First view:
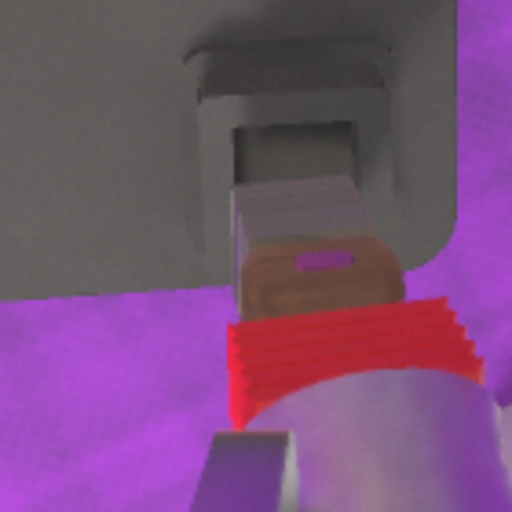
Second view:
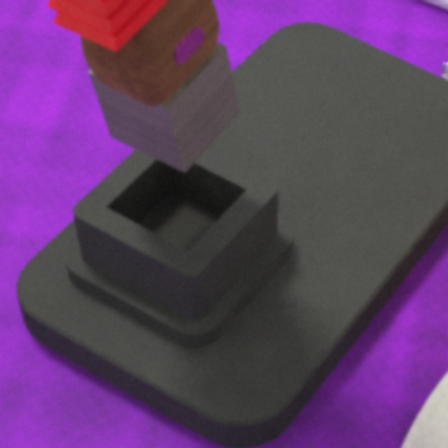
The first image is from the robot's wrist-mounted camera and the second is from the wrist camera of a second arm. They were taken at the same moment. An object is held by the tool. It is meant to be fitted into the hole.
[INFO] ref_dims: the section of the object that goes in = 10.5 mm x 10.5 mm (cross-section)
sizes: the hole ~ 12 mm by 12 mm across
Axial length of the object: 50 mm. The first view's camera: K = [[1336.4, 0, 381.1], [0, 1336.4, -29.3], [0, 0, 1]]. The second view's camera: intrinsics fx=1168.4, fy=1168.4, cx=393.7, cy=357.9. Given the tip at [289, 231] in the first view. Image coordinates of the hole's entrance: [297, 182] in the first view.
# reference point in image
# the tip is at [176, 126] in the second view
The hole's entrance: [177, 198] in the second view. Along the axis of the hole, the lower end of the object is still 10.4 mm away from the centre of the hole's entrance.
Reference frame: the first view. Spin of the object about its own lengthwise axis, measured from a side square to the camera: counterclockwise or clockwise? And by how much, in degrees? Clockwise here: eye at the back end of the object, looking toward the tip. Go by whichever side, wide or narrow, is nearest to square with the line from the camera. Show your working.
Across its tip, its midline runs from [233, 237] to [345, 225]
Square to the camera, that would run from [237, 254] to [342, 209]
So it's rolled about 19° clockwise
Answer: Clockwise, 19 degrees
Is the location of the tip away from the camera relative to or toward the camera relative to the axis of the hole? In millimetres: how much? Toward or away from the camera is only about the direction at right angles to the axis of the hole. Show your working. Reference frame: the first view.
The first view: tip at [289, 231], hole at [297, 182]
The second view: tip at [176, 126], hole at [177, 198]
Let g be the gap along the axis, d the offset away from the first view's camera, and s the offset to the right in the first view
s ≈ -1.4 mm
In the first view it looks 4.1 mm out along the axis: 0.38 g + 0.93 d + 0.01 s = 4.1
In the second view it looks 8.1 mm out along the axis: 0.69 g + 0.41 d - 0.6 s = 8.1
Solving: g = 10.4 mm, d = 0.2 mm
Answer: Away, 0.2 mm
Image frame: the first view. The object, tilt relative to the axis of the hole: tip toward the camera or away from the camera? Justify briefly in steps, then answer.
If it were straight, the object would be seen about 24° from end-on
It's seen about 29° from end-on
Its back end leans 29 - 24 = 5° away from the camera, so its tip points toward the camera
Answer: Toward
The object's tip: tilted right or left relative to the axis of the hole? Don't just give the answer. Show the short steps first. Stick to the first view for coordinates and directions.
Tip at [289, 231]
30 mm back along its center line: [370, 433]
If it were straight, that would be at [315, 415]
The difference has a component of 51.6 px right
At about 14.93 px/mm, that's 51.6 / 14.93 = 3.5 mm
Its back end leans asin(3.5 / 30) = 7° that way, so its tip points left
Answer: Left
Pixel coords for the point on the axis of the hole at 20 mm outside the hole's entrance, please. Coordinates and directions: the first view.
[313, 274]
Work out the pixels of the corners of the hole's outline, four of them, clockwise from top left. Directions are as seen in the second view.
[105, 207], [167, 149], [246, 189], [187, 250]
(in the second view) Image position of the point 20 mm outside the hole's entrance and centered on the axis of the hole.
[165, 69]
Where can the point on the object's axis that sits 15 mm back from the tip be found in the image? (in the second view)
[149, 27]
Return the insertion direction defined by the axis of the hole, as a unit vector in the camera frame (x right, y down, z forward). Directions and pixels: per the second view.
[-0.09, 0.58, 0.81]
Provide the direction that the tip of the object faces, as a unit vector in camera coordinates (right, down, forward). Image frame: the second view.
[0.03, 0.52, 0.85]
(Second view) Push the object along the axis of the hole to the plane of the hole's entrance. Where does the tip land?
[181, 190]
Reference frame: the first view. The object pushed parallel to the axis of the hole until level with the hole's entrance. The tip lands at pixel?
[283, 187]
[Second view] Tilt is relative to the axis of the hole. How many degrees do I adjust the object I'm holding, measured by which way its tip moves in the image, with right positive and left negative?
-7°
